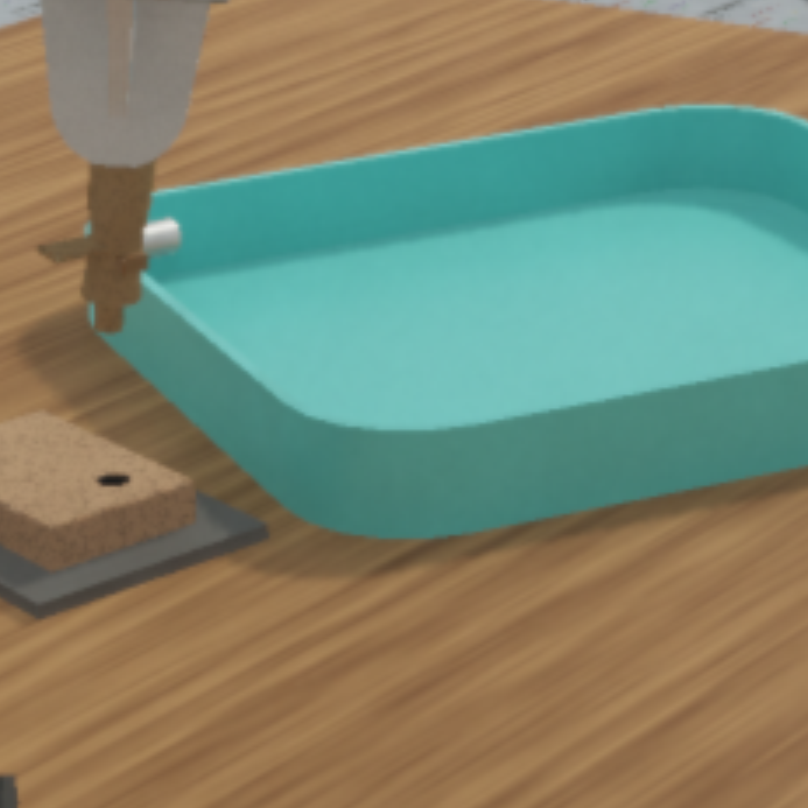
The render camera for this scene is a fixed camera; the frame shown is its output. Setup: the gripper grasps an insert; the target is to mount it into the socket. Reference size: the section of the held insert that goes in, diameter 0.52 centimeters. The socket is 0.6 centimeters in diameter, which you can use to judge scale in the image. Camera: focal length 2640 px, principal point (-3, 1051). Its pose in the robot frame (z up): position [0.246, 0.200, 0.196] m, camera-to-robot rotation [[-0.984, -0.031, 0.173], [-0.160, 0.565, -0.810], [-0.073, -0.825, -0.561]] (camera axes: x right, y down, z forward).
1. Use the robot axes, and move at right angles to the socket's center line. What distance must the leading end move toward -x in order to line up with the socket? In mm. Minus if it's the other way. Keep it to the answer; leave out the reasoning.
0.1

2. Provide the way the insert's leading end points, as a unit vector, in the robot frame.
[0.14, -0.07, -0.99]

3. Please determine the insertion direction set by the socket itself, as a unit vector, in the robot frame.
[0.00, 0.00, -1.00]

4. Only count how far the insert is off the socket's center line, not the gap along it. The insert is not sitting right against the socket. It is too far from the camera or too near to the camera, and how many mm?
Too far from the camera, by 3.3 mm.

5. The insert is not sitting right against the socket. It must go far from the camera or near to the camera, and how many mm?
Near to the camera, by 3.3 mm.

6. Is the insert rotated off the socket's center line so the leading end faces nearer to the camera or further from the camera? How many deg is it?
5 degrees further

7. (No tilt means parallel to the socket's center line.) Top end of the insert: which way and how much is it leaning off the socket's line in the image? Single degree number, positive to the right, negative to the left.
7°

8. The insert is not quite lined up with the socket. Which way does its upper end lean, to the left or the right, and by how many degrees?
To the right, 7°

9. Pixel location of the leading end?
(108, 327)

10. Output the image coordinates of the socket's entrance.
(113, 479)

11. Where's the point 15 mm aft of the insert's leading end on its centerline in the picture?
(115, 245)

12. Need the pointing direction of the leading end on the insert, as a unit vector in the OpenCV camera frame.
[-0.06, 0.77, 0.63]

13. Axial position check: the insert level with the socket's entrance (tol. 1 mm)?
No

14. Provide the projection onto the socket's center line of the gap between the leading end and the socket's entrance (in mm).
27.0

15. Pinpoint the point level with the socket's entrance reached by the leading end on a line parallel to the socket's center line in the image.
(115, 472)

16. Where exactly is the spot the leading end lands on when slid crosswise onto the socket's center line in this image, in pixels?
(106, 334)
